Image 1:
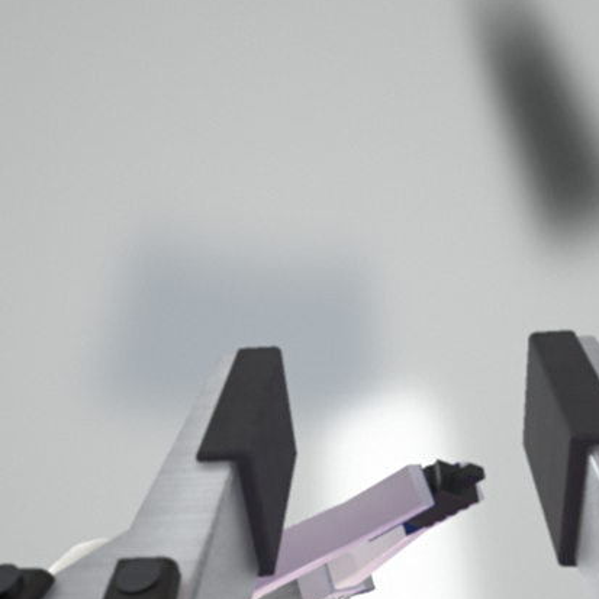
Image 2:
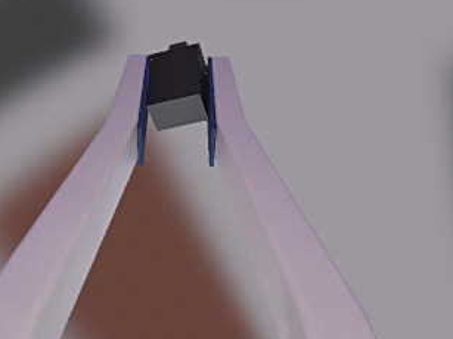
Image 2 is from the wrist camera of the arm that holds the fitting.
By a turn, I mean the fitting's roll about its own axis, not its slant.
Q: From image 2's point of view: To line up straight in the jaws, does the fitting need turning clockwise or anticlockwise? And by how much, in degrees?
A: 18 degrees clockwise
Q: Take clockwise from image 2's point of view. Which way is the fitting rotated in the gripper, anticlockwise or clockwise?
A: Anticlockwise
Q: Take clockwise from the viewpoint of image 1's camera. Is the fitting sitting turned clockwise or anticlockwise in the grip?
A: Clockwise
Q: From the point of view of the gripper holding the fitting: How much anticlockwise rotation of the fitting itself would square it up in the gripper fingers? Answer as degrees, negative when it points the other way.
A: -18
